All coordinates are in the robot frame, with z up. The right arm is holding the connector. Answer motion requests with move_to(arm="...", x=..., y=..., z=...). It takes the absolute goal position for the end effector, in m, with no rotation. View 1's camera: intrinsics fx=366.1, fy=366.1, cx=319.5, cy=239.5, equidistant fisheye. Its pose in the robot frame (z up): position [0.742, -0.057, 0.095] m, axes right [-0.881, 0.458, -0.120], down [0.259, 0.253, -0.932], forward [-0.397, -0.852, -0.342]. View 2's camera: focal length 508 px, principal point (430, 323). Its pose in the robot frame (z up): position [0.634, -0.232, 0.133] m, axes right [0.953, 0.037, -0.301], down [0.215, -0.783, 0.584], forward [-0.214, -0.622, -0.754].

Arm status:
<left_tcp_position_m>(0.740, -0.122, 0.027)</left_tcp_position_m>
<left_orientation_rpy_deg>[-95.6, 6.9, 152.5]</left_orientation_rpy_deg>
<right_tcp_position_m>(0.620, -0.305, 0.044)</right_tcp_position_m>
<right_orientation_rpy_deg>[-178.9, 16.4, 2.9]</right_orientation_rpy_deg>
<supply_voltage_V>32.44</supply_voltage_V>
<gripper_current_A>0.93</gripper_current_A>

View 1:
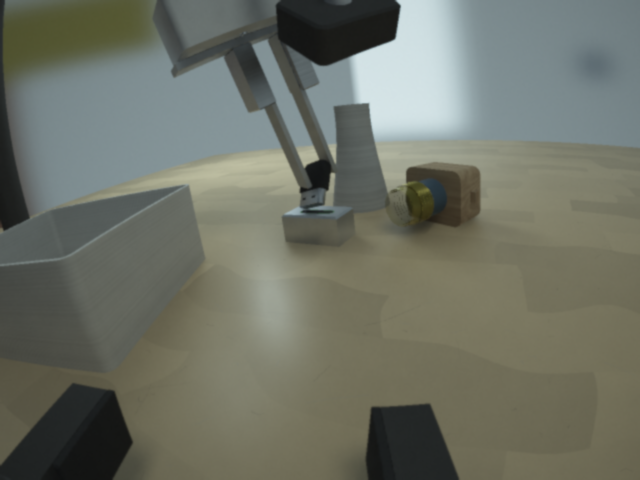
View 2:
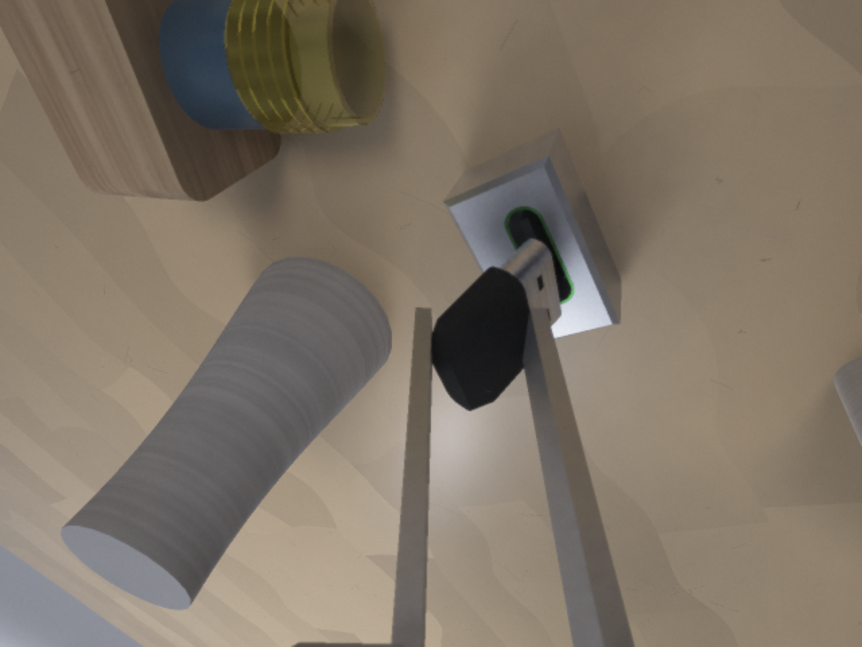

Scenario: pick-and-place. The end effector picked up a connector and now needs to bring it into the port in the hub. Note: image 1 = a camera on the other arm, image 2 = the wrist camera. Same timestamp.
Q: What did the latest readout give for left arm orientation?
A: [-95.6, 6.9, 152.5]

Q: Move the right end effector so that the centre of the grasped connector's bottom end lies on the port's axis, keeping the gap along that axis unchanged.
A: move_to(arm="right", x=0.618, y=-0.302, z=0.044)
